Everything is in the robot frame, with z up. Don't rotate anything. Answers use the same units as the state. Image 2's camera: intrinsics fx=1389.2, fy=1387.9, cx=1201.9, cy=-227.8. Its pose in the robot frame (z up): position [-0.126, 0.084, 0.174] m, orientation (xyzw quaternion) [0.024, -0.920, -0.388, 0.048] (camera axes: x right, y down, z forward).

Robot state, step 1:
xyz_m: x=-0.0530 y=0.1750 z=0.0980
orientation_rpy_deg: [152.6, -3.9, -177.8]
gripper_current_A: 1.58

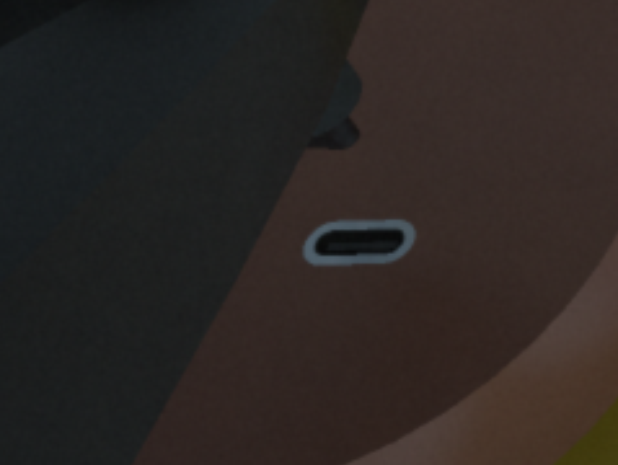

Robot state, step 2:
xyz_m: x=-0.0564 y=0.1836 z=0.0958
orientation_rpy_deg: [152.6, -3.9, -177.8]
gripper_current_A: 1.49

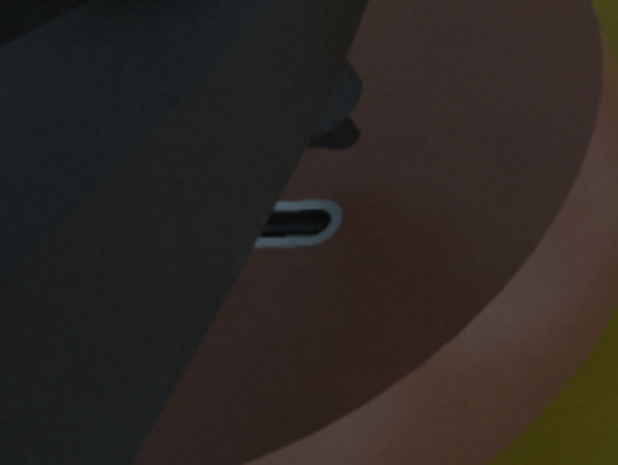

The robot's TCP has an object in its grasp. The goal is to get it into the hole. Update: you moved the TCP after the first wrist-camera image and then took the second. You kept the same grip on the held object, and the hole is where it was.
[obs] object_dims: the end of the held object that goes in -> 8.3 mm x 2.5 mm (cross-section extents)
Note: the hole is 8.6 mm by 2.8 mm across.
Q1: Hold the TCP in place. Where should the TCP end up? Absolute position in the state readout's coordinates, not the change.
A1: x=-0.0564 y=0.1836 z=0.0958
